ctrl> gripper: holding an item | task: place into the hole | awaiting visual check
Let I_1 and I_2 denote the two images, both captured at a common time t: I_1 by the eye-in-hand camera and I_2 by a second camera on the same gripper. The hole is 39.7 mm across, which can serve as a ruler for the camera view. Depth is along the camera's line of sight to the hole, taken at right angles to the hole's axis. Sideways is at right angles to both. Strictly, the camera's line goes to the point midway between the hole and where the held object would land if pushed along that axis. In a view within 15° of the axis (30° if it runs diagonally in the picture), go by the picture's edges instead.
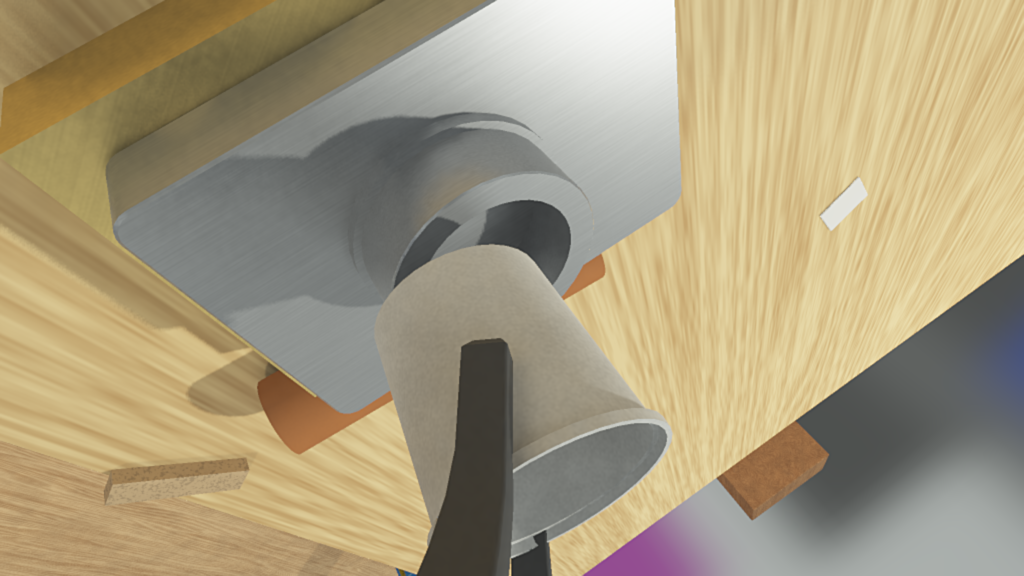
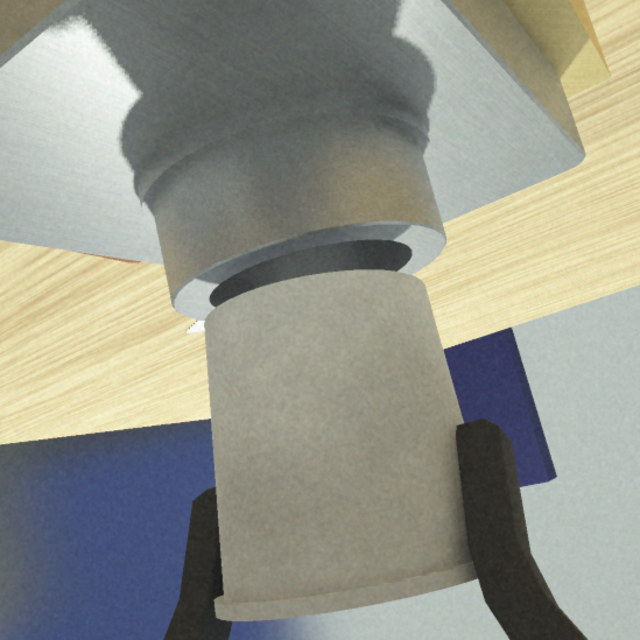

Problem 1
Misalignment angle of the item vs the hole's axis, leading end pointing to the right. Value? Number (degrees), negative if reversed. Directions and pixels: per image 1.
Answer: 5

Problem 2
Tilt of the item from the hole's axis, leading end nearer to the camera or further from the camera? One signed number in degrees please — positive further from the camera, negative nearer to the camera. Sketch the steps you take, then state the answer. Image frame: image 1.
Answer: Leading end at [461, 311]
30 mm back along its center line: [522, 430]
If it were straight, that would be at [532, 421]
The difference has a component of 1.4 px further from the camera
At about 2.39 px/mm, that's 1.4 / 2.39 = 0.6 mm
Its back end leans asin(0.6 / 30) = 1° that way, so its leading end points nearer to the camera
Answer: -1

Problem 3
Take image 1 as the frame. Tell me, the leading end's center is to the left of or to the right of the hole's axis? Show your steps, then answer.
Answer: Leading end at [461, 311], hole at [499, 271]
Gap along the axis ≈ 9.2 mm
Pushed straight in, it lands at [443, 284]
Its miss has a component of 53.1 px to the left
Scale that way ≈ 4.4 px/mm
Offset = 53.1 / 4.4 = 12.1 mm
Answer: Left

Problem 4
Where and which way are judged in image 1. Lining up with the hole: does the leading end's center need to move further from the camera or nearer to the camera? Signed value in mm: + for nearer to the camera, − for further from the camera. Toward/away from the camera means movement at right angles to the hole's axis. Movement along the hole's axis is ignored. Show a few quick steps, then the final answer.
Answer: Image 1: leading end at [461, 311], hole at [499, 271]
Image 2: leading end at [316, 310], hole at [312, 279]
Let g be the gap along the axis, d the offset away from image 1's camera, and s the offset to the right in image 1
s ≈ -12.1 mm
In image 1 it looks 1.9 mm out along the axis: 0.78 g + 0.62 d + 0.04 s = 1.9
In image 2 it looks -0.6 mm across the axis (right is positive): -0.82 d + 0.58 s = -0.6
Solving: g = 9.3 mm, d = -7.8 mm
Answer: -7.8
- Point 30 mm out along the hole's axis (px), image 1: [569, 363]
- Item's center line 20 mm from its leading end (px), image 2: [336, 428]
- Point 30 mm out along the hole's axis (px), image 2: [350, 433]
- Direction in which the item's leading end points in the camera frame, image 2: [-0.17, -0.95, 0.26]
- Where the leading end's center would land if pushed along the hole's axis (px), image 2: [303, 259]
